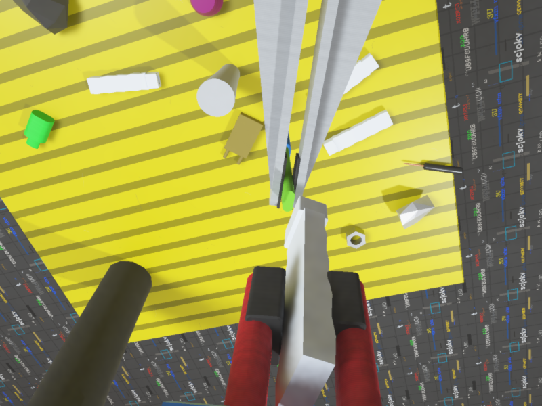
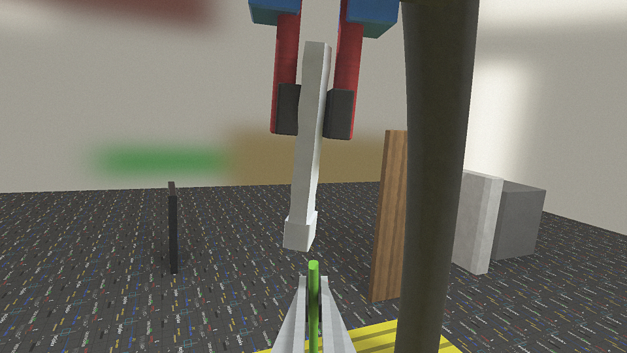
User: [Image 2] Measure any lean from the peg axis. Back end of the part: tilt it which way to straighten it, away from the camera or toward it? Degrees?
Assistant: Away from the camera, 5°
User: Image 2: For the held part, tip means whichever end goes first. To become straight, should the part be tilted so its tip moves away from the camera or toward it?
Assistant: It should be tilted so its tip moves toward the camera.
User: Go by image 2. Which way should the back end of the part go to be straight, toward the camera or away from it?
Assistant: Away from the camera, by 5°.
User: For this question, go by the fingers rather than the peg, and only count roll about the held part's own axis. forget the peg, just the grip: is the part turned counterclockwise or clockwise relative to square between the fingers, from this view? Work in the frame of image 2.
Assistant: clockwise
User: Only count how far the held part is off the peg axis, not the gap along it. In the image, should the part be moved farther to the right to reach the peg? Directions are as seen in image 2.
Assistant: Yes
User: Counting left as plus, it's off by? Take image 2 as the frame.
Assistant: 6.6 mm
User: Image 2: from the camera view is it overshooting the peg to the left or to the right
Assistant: to the left
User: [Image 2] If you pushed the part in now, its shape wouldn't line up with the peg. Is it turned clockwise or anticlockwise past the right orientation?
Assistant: It's turned clockwise past it.
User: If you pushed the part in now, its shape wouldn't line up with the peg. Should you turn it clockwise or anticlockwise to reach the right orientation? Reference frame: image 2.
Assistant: Turn it anticlockwise.
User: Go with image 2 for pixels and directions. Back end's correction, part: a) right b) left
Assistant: b
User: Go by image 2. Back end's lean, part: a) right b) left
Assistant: a
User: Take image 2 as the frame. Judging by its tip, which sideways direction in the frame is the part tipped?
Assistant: Left
